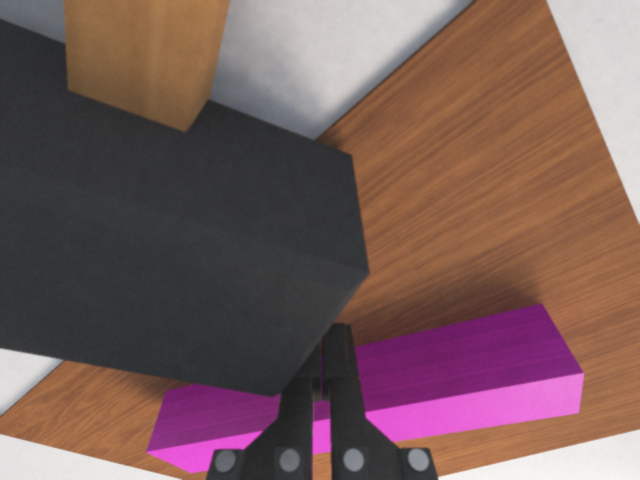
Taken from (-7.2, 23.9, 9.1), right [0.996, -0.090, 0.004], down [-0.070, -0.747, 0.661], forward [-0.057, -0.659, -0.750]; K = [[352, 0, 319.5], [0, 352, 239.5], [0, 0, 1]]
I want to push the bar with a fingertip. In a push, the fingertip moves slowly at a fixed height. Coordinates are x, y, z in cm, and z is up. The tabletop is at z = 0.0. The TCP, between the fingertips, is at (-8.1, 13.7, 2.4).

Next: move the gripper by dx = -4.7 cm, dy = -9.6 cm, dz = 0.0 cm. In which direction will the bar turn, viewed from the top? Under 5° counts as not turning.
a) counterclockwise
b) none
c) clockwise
a
